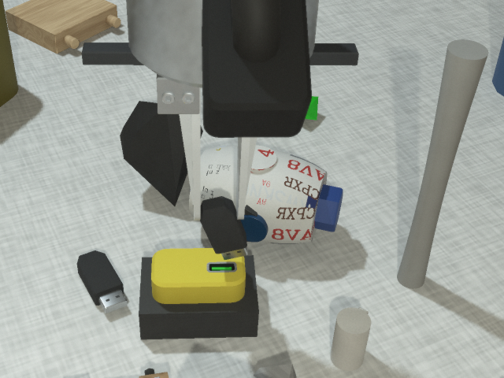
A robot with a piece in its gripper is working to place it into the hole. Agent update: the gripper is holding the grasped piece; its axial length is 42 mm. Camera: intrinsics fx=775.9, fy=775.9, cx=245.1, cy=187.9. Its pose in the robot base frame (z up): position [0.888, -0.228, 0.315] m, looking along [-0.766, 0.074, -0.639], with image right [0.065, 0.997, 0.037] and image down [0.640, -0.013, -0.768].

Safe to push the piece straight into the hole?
Not yet. Swing the piece's top 16.3° right and 9.4° away from the camera, pivoting on its tip. Shift the piece 6.8 mm left and 4.3 mm toward the camera. Then slide it straight in.

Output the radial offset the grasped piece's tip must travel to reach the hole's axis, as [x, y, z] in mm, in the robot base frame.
[3.8, -7.1, 0.0]

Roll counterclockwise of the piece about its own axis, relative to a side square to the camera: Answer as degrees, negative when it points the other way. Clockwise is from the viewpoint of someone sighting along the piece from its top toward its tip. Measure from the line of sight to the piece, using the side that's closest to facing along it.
-15.2

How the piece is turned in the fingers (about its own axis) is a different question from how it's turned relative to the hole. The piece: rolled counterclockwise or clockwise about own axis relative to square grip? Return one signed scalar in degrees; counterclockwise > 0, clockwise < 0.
1.3

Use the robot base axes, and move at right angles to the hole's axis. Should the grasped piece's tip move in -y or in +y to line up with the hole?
-y

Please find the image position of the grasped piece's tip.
(235, 254)

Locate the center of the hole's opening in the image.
(221, 267)

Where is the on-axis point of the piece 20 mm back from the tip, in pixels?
(225, 230)

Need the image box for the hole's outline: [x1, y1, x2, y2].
[208, 263, 234, 270]

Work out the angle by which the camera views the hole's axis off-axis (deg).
44.4

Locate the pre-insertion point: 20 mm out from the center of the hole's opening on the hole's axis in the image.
(222, 238)

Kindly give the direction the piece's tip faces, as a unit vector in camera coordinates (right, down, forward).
[0.25, 0.64, 0.73]

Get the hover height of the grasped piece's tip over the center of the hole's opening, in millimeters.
5.1

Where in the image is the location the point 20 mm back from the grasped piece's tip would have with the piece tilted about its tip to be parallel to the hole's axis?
(236, 225)

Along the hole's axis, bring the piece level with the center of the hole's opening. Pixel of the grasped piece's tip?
(235, 261)

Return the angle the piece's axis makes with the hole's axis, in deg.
18.8
